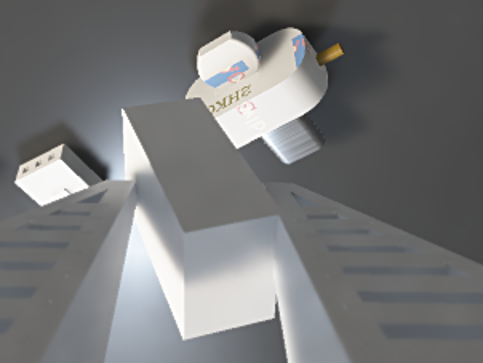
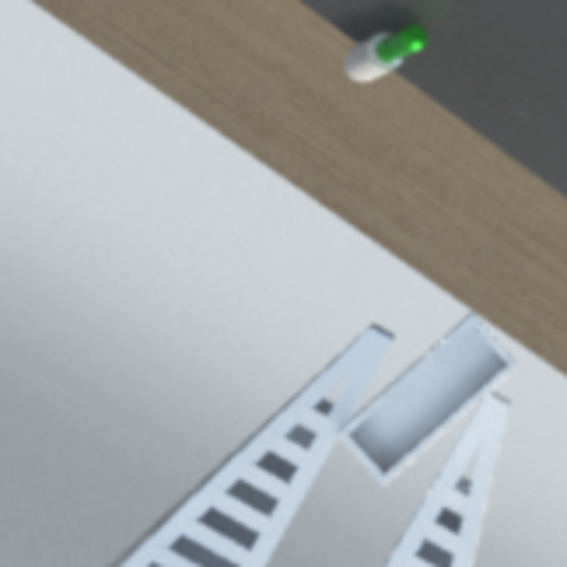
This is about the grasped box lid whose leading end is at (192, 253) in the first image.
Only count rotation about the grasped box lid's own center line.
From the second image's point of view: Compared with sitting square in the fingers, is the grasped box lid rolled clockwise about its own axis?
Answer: Yes

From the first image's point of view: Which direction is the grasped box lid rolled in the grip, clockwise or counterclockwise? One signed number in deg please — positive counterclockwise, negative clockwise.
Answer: 19

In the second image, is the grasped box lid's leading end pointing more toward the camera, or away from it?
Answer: Toward
